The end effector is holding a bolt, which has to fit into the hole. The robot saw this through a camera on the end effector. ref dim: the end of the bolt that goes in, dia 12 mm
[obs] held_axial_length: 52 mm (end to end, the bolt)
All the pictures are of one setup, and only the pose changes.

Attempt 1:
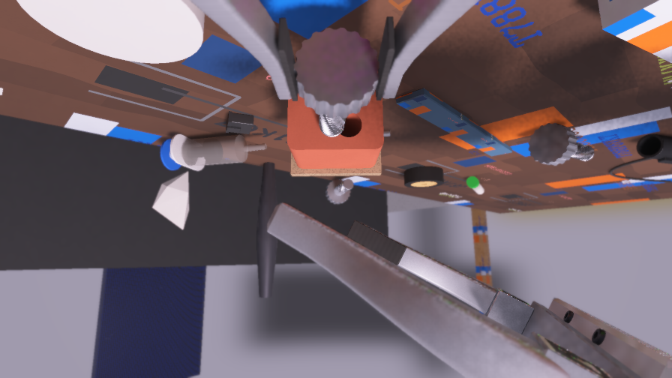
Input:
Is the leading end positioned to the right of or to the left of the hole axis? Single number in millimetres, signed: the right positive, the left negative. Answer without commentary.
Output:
-8
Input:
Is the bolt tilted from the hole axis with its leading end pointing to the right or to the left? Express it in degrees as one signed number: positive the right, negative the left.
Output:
-3
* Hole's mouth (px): [348, 124]

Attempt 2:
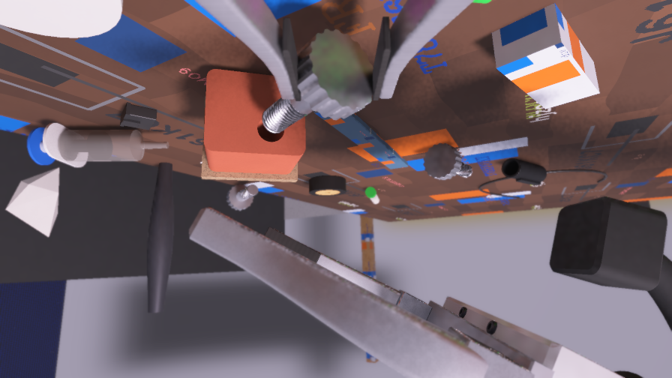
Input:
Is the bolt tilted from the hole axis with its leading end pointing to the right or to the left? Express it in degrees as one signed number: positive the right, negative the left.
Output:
-20
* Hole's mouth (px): [270, 129]

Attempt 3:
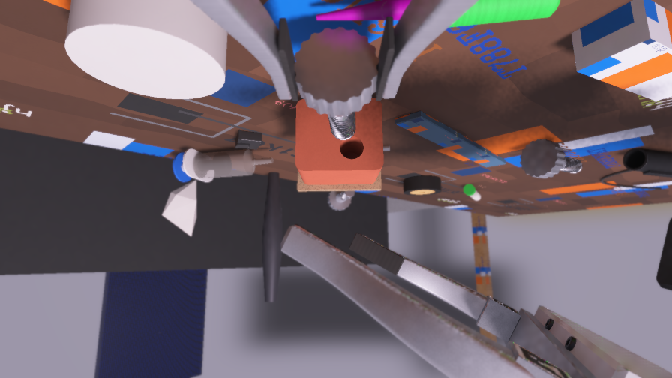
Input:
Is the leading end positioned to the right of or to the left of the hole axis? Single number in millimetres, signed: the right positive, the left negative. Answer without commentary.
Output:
-5
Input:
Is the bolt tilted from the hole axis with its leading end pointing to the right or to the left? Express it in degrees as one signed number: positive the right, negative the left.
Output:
+4
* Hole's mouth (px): [351, 147]

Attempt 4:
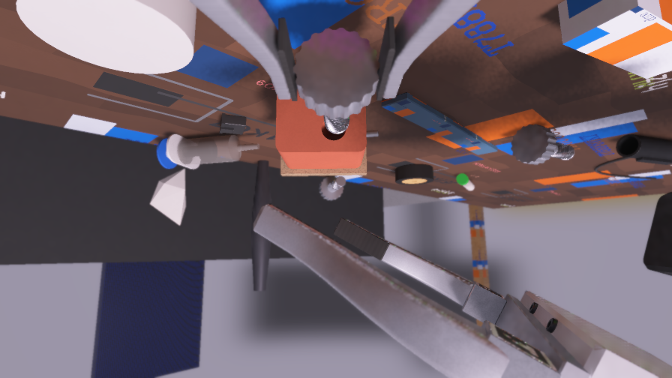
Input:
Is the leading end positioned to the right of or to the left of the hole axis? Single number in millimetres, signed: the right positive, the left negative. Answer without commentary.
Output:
+2
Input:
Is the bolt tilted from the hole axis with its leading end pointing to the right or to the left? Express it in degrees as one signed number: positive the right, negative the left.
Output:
0
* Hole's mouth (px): [333, 128]

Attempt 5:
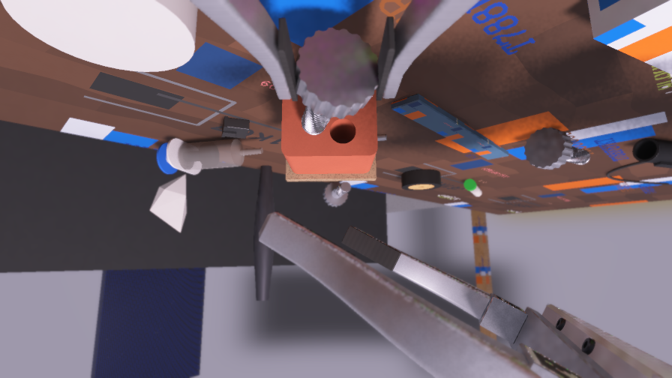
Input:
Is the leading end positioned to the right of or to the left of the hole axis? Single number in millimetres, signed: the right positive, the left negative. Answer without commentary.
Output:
-14
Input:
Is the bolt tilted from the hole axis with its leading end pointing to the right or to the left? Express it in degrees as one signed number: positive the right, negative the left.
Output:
-14
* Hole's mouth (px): [342, 131]

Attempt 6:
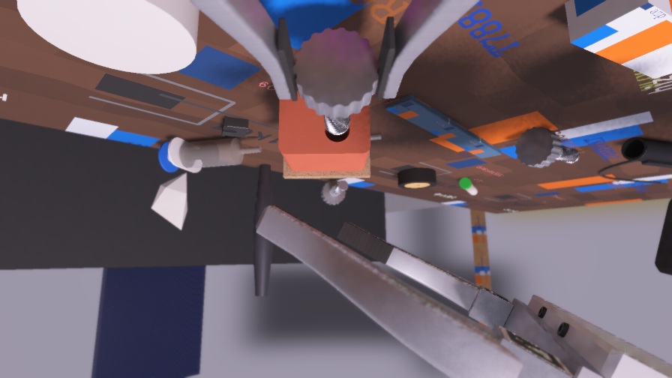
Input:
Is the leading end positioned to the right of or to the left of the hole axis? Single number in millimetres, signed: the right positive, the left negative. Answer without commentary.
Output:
0
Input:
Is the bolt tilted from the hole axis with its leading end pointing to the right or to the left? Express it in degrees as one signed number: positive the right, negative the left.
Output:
0
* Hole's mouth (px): [337, 130]
